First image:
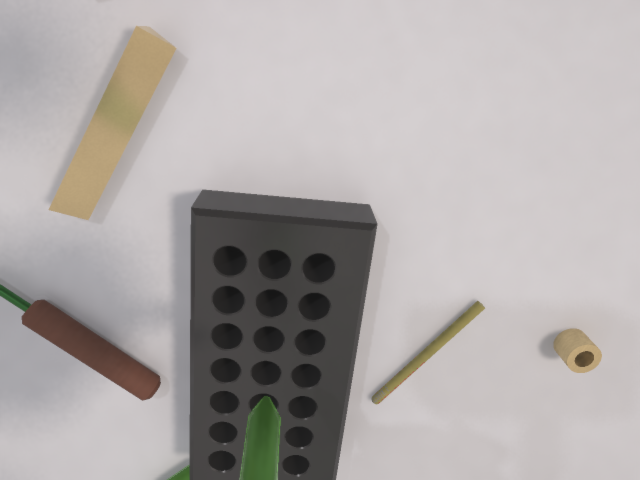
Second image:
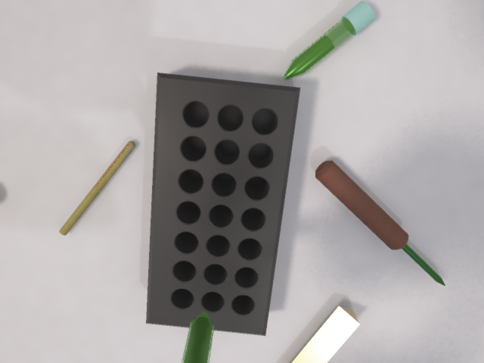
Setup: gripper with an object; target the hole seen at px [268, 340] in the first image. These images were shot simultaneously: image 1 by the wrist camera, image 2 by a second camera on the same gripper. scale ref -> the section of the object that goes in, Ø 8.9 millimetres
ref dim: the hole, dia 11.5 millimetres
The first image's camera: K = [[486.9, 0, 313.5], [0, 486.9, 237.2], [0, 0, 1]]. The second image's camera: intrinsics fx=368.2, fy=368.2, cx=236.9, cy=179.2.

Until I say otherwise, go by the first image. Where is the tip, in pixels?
[266, 399]
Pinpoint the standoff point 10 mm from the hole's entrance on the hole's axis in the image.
[266, 356]
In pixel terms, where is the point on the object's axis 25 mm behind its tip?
[259, 470]
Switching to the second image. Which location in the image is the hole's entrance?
[218, 246]
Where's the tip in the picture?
[204, 314]
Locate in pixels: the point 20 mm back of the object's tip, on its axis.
[197, 350]
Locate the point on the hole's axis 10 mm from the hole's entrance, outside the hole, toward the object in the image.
[216, 255]
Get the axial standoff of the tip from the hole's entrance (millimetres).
42.5 mm
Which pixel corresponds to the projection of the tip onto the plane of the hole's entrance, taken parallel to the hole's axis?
[213, 262]
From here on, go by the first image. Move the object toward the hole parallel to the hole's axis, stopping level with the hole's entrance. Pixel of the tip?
[273, 319]
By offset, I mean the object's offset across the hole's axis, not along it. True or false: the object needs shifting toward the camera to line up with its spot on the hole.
False
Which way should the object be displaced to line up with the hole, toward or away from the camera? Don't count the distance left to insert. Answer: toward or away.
away
